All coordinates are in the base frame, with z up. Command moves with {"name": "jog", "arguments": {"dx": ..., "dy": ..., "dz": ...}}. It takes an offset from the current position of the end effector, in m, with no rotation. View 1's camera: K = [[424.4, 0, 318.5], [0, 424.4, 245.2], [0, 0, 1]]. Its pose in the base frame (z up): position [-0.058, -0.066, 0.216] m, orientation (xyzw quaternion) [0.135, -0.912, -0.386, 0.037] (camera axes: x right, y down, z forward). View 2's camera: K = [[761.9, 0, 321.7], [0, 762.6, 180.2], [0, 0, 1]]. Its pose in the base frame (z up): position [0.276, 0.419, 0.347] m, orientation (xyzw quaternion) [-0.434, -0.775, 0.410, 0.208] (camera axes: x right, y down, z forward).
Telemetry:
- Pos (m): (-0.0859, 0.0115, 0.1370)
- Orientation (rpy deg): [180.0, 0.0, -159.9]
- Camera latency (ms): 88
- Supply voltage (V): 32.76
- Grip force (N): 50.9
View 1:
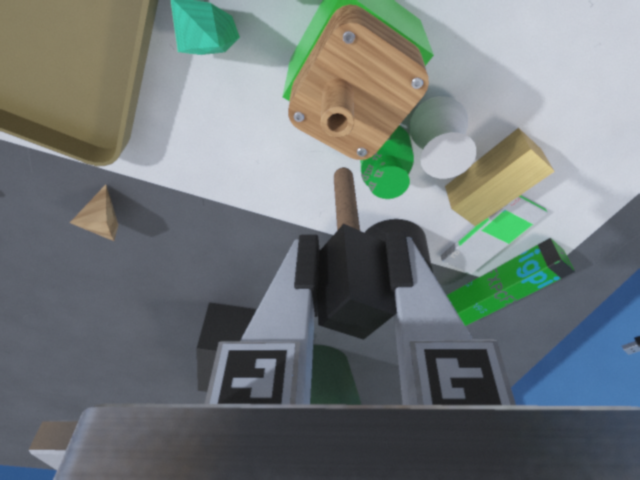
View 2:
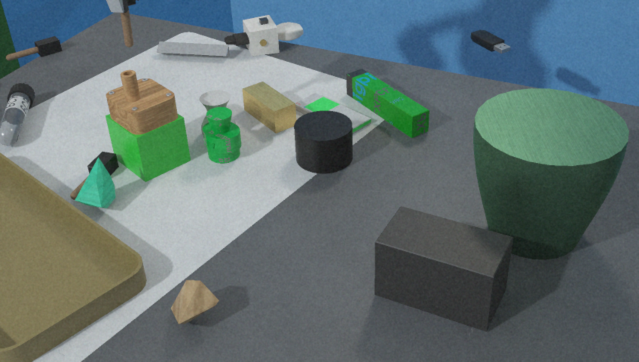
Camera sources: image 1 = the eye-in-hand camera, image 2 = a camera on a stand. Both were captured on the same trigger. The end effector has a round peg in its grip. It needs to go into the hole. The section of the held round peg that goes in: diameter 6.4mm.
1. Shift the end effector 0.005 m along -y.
{"name": "jog", "arguments": {"dx": 0.0000, "dy": -0.0050, "dz": 0.0000}}
